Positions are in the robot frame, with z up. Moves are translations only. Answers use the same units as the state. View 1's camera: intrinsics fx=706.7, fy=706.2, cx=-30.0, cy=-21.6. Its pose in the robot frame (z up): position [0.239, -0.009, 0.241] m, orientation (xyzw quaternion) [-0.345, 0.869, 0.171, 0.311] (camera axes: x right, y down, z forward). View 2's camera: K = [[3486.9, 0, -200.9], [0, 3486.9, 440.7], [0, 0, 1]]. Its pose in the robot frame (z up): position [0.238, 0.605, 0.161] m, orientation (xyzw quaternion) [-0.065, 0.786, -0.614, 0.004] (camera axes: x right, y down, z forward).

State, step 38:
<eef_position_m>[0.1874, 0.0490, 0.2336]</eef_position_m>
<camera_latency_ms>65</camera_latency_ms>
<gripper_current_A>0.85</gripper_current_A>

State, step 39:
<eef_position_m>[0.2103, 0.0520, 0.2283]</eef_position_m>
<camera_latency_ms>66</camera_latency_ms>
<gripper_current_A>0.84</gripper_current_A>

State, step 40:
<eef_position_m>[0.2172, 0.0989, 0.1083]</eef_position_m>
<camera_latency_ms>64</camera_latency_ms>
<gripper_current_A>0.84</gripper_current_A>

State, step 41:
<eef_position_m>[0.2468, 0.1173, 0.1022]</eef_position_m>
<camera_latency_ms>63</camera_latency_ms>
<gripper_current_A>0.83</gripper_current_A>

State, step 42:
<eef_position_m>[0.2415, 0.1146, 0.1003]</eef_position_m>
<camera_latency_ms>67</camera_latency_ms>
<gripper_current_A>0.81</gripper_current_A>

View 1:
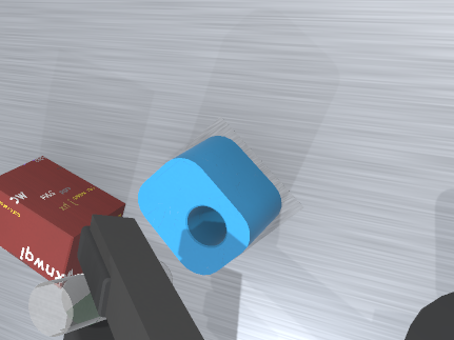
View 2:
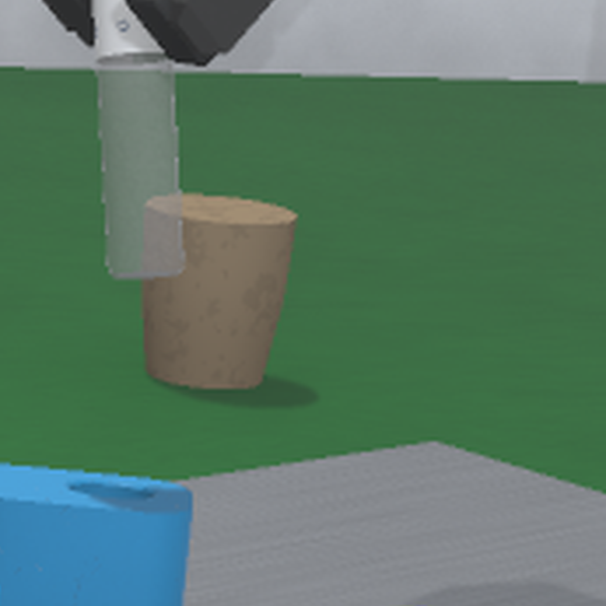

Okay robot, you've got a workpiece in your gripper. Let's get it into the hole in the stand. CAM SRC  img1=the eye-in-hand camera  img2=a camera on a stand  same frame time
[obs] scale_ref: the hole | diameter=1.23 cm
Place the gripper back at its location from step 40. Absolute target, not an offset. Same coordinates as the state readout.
[0.2172, 0.0989, 0.1083]
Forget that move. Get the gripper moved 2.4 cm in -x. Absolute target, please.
[0.2175, 0.1146, 0.1003]
